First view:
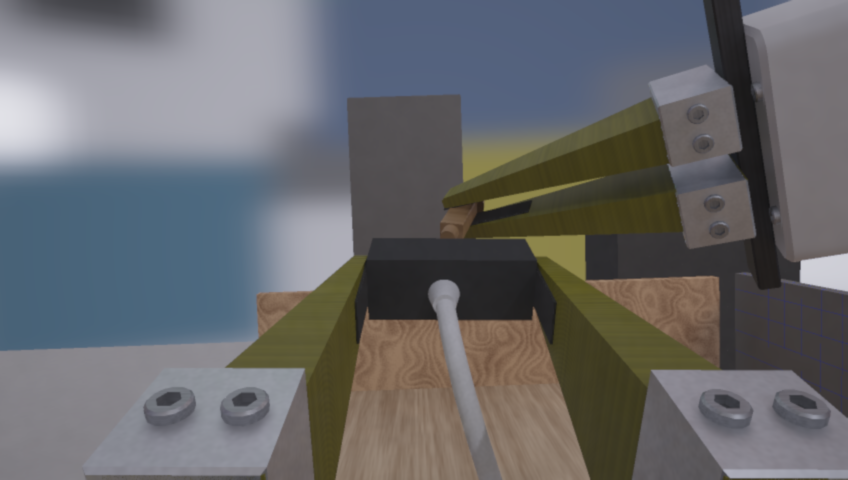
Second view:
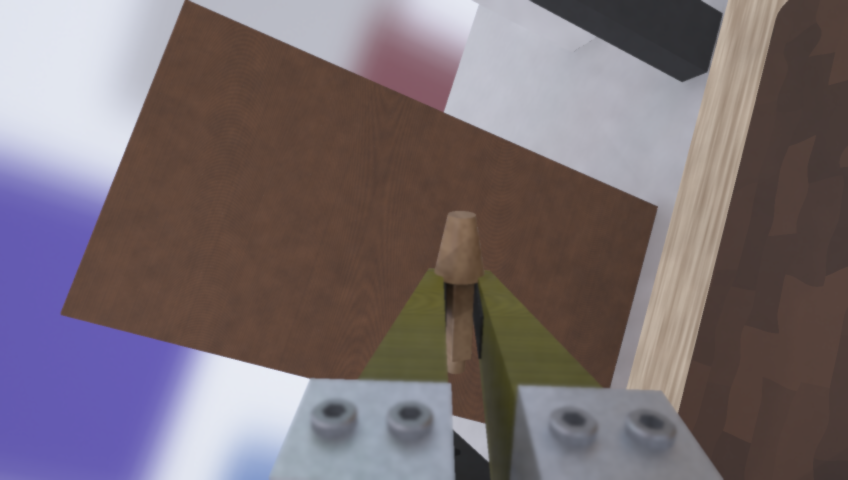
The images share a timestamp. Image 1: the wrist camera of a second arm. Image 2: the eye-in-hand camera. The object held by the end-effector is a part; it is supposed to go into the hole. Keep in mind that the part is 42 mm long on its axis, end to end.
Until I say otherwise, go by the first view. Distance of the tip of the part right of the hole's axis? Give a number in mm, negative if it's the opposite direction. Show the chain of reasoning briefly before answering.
Tip at (447, 238), hole at (441, 268)
Gap along the axis ≈ 22.9 mm
Pushed straight in, it lands at (450, 265)
Its miss has a component of 9.2 px right
Scale that way ≈ 3.66 px/mm
Offset = 9.2 / 3.66 = 2.5 mm
=> 2.5
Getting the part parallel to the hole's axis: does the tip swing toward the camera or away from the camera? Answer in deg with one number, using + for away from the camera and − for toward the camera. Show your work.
Tip at (447, 238)
20 mm back along its center line: (462, 213)
If it were straight, that would be at (445, 219)
The difference has a component of 5.3 px toward the camera
At about 2.74 px/mm, that's 5.3 / 2.74 = 1.9 mm
Its back end leans asin(1.9 / 20) = 5° that way, so its tip points away from the camera
=> -5
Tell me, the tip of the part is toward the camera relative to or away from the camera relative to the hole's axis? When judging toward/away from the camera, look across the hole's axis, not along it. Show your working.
The first view: tip at (447, 238), hole at (441, 268)
The second view: tip at (455, 369), hole at (451, 451)
Let g be the gap along the axis, d the offset away from the first view's camera, and s the offset to the right in the first view
s ≈ 2.5 mm
In the first view it looks 9.5 mm out along the axis: 0.39 g - 0.92 d + 0.02 s = 9.5
In the second view it looks 20.4 mm out along the axis: 0.93 g + 0.11 d - 0.35 s = 20.4
Solving: g = 22.9 mm, d = -0.5 mm
=> Toward
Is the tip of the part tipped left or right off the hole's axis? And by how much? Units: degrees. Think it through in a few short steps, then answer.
Tip at (447, 238)
20 mm back along its center line: (462, 213)
If it were straight, that would be at (445, 219)
The difference has a component of 17.4 px right
At about 2.86 px/mm, that's 17.4 / 2.86 = 6.1 mm
Its back end leans asin(6.1 / 20) = 18° that way, so its tip points left
=> Left, 18°
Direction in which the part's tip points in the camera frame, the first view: [-0.29, 0.44, -0.85]
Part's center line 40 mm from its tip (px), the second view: (461, 224)
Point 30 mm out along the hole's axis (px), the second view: (456, 340)
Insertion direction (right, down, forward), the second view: [-0.05, 1.00, -0.01]
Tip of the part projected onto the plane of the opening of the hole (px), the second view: (451, 455)
